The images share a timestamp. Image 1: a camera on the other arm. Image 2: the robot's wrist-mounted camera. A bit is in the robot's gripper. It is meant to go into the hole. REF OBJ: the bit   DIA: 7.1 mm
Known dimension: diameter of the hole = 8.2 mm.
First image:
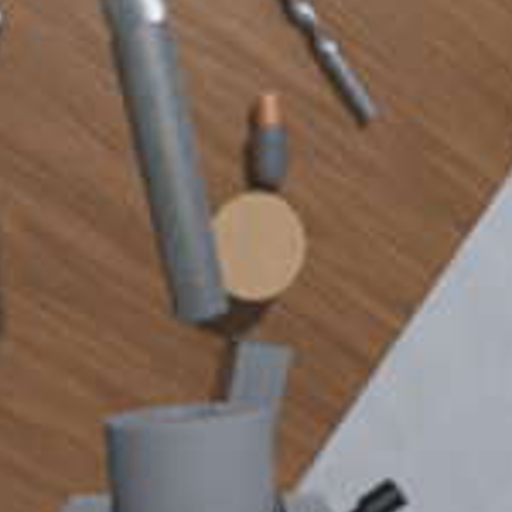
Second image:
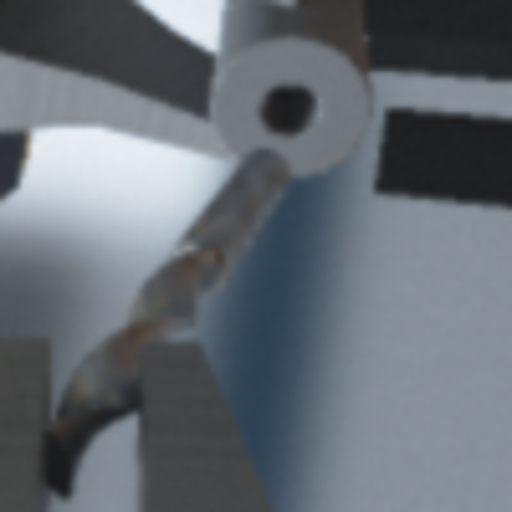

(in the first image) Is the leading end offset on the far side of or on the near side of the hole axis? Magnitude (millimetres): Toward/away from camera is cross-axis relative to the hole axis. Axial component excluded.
Near side, 3 mm
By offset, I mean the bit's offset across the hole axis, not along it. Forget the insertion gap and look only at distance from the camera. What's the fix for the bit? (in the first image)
Move it away from the camera.
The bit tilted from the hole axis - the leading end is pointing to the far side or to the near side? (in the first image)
Far side
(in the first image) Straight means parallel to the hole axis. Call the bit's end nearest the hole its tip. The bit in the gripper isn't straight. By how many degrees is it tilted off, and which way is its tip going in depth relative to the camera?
15°, tip away from the camera
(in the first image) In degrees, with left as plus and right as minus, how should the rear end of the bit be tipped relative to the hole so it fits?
-8°
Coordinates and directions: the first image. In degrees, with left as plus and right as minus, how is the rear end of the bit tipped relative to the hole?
+8°
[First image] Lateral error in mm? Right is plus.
3 mm
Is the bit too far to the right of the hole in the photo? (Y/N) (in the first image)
Y
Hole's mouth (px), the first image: (186,412)
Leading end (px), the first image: (202,315)
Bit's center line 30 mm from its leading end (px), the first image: (145,56)
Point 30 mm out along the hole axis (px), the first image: (166,178)
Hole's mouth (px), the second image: (290,110)
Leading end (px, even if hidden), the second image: (266,172)
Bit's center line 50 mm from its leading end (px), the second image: (145,338)
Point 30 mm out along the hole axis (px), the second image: (290,229)
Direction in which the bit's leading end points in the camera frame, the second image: [0.36, -0.42, 0.83]
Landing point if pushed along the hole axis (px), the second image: (267,126)
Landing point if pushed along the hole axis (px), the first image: (209,412)
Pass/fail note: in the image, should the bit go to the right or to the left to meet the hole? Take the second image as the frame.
To the right
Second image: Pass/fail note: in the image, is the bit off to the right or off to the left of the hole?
Off to the left
